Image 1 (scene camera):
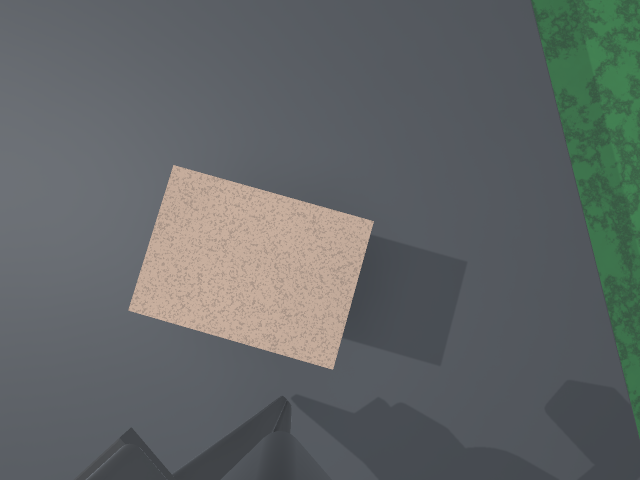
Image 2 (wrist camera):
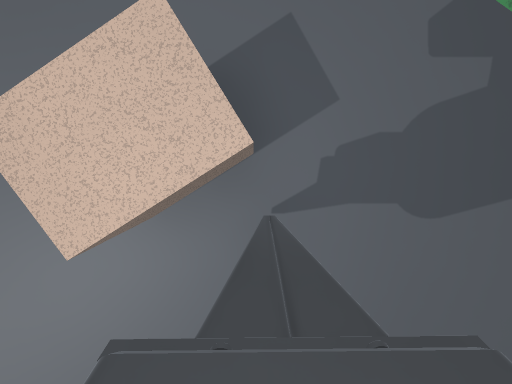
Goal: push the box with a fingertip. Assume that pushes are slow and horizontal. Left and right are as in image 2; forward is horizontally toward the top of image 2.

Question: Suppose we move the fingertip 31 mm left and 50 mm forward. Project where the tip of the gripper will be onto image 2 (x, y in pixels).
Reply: [218, 138]

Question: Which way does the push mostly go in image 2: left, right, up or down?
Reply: up

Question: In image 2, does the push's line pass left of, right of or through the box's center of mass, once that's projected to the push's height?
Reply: Right of it

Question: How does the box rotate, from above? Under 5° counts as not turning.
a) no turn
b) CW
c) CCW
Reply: c

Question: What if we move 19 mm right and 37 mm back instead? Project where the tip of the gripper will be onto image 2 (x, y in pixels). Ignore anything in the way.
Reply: [297, 273]

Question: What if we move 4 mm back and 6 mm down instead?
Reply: [268, 221]

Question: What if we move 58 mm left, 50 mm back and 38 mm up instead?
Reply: [156, 333]
